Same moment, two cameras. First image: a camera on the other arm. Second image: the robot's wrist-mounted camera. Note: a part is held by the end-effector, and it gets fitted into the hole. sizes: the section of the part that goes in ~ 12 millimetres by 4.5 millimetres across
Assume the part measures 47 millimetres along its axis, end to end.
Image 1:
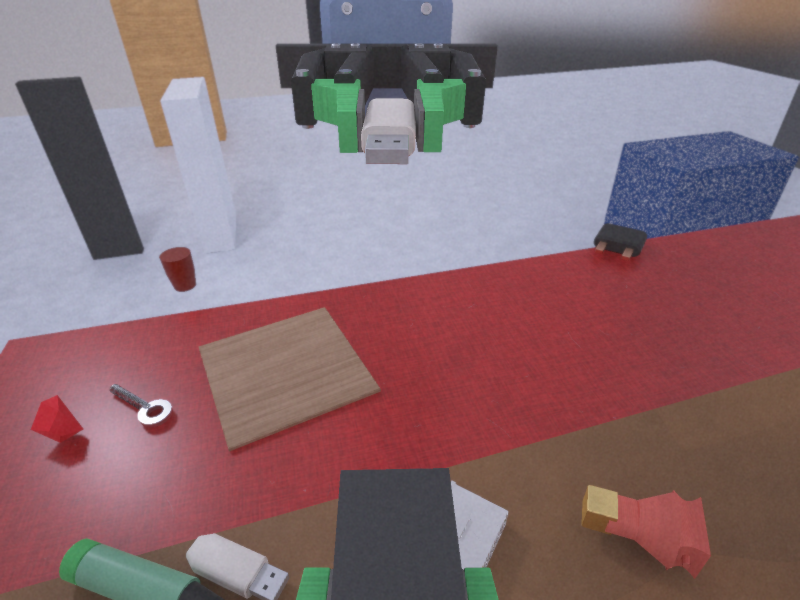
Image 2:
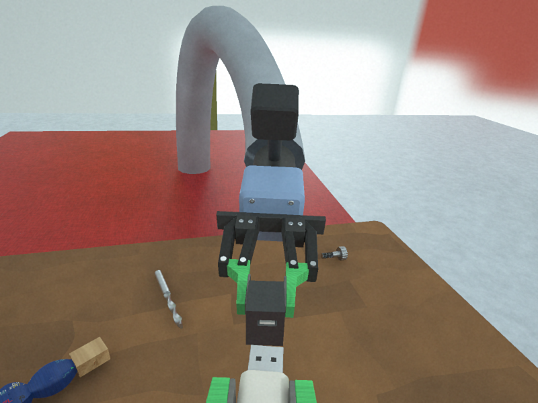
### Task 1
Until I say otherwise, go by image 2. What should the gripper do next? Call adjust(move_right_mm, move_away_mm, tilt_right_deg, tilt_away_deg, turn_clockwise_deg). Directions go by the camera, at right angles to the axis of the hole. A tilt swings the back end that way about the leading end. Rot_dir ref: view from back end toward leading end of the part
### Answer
adjust(-0.1, 56.9, 3, 0, 0)
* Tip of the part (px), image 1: (386, 156)
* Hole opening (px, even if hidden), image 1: (389, 493)
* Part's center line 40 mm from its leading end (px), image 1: (391, 114)
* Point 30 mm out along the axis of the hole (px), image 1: (387, 396)
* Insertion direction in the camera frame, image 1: [0.03, 0.60, -0.80]
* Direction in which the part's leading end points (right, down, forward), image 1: [-0.02, 0.59, -0.80]
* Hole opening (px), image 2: (267, 323)
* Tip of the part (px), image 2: (267, 349)
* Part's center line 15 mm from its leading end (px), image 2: (264, 388)
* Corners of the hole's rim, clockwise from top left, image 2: (257, 320), (277, 320), (276, 326), (257, 325)
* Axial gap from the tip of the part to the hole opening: 66.3 mm
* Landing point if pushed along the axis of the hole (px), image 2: (269, 247)
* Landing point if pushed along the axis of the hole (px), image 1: (390, 301)

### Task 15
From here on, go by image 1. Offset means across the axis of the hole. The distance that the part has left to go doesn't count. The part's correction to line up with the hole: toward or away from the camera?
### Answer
Away

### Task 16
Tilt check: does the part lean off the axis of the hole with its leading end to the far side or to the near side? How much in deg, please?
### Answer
0°

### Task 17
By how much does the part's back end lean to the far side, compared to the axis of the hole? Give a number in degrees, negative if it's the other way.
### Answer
0
